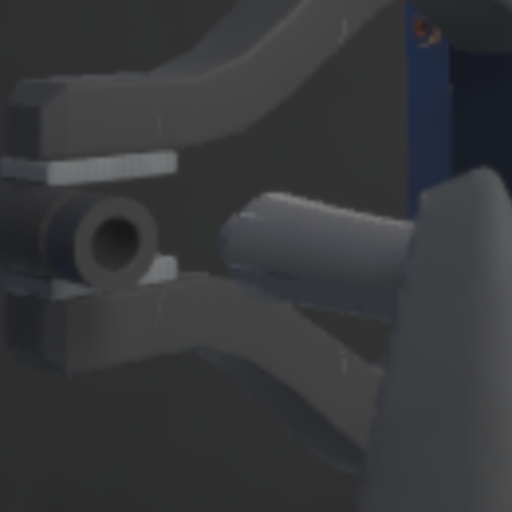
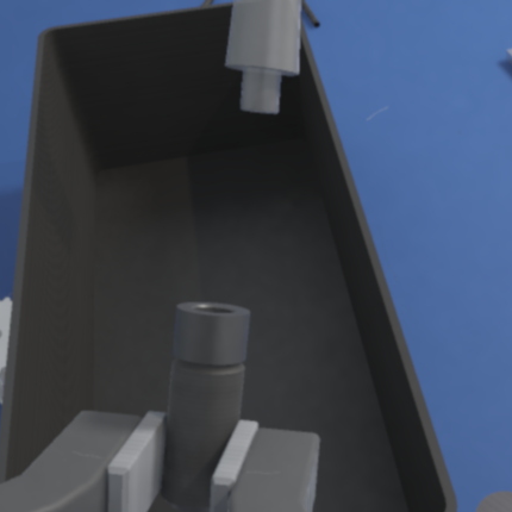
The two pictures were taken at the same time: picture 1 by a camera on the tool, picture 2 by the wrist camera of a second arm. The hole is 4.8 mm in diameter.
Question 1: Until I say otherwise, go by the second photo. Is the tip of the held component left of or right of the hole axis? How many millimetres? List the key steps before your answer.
Tip at (259, 111), hole at (213, 308)
Gap along the axis ≈ 23.6 mm
Pushed straight in, it lands at (240, 309)
Its miss has a component of 26.1 px right
Scale that way ≈ 8.53 px/mm
Offset = 26.1 / 8.53 = 3.1 mm
Final answer: 3.1 mm right

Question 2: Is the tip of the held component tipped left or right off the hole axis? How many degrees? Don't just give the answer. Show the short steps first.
Tip at (259, 111)
10 mm back along its center line: (266, 23)
If it were straight, that would be at (267, 23)
The difference has a component of 1.7 px left
At about 8.82 px/mm, that's 1.7 / 8.82 = 0.2 mm
Its rear end leans asin(0.2 / 10) = 1° that way, so its tip points right
Final answer: 1 degree right

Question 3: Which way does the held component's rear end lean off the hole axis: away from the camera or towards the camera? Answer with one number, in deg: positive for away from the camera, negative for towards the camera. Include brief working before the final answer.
If it were straight, the held component would be seen about 94° from end-on
It's seen about 92° from end-on
Its rear end leans 94 - 92 = 2° towards the camera, so its tip points away from the camera
Final answer: -2

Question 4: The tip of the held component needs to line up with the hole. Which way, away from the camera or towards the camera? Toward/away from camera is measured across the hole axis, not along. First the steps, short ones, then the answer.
The second photo: tip at (259, 111), hole at (213, 308)
The first photo: tip at (239, 240), hole at (116, 244)
Let g be the gap along the axis, d the offset away from the second photo's camera, and s the offset to the right in the second photo
s ≈ 3.1 mm
In the second photo it looks 23.4 mm out along the axis: 0.99 g + 0.17 d = 23.4
In the first photo it looks 9.3 mm out along the axis: 0.48 g - 0.78 d - 0.39 s = 9.3
Solving: g = 23.5 mm, d = 1.0 mm
Final answer: towards
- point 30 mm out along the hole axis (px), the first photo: (301, 282)
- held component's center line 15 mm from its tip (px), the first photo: (351, 262)
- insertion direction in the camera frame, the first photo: [-0.64, 0.04, 0.77]
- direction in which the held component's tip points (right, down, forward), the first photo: [-0.66, 0.02, 0.75]
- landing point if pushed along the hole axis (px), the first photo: (99, 215)

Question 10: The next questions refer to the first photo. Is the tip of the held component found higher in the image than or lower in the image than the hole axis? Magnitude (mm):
2.3 mm higher

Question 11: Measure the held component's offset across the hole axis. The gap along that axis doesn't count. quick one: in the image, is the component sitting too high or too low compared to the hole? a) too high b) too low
a

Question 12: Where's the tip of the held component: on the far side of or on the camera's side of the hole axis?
camera's side

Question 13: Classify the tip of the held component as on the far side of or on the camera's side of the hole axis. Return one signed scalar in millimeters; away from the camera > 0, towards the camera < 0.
-2.3
